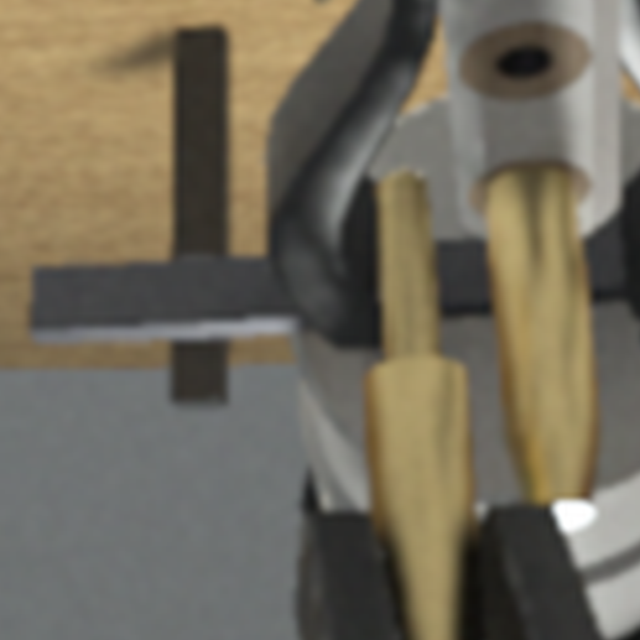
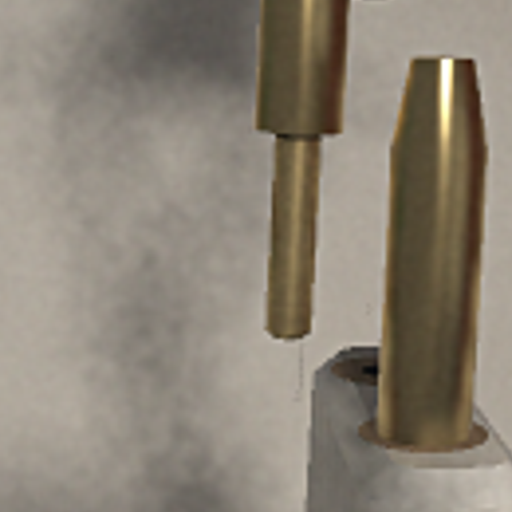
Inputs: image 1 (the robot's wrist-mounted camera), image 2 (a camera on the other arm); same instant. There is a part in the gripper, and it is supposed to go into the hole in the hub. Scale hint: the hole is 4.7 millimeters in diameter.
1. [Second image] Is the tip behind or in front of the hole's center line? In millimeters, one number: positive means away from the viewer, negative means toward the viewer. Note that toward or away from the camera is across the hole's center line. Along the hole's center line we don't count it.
-8.5
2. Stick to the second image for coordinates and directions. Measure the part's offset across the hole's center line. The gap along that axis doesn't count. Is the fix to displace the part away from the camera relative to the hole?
Yes
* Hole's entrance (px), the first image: [524, 62]
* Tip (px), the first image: [403, 179]
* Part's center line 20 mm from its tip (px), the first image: [416, 403]
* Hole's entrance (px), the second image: [387, 371]
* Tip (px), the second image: [287, 336]
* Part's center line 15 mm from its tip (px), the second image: [297, 165]
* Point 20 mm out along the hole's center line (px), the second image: [398, 158]
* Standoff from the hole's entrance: 5.1 mm
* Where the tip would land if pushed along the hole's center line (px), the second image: [284, 392]
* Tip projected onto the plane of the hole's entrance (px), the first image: [400, 126]
